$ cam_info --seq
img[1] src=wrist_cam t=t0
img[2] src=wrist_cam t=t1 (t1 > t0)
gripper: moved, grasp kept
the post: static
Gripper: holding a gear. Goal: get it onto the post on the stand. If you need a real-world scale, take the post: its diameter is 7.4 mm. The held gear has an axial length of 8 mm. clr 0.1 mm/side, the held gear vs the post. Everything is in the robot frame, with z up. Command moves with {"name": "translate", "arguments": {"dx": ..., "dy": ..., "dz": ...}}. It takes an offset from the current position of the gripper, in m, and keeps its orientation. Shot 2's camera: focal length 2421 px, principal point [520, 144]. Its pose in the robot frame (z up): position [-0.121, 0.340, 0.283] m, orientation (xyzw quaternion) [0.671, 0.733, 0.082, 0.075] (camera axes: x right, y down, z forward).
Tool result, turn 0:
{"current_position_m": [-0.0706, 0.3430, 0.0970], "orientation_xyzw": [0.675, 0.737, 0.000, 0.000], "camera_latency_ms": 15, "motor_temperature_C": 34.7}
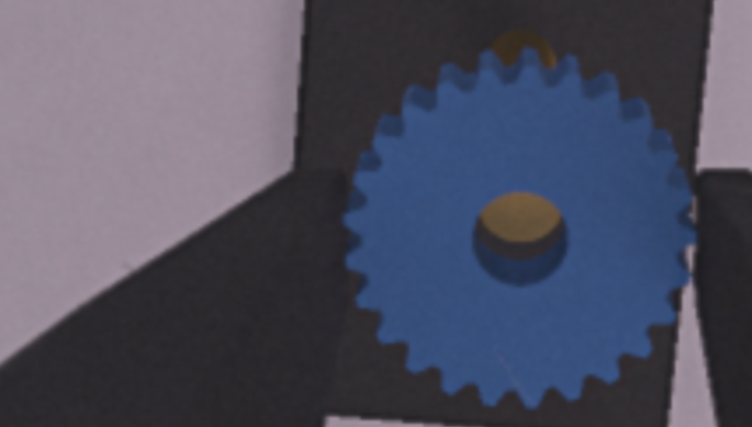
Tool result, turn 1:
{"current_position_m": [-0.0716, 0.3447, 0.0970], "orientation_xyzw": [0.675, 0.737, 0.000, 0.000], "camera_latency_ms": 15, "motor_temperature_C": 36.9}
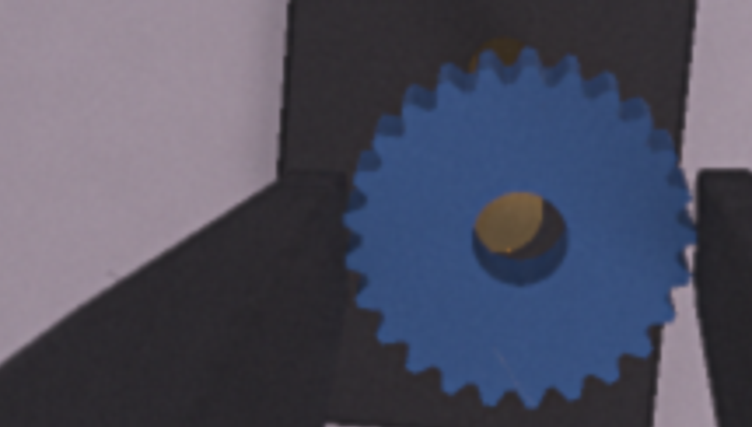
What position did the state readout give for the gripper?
[-0.0716, 0.3447, 0.0970]
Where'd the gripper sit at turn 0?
[-0.0706, 0.3430, 0.0970]
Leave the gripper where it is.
{"name": "translate", "arguments": {"dx": 0.0000, "dy": 0.0000, "dz": 0.0000}}
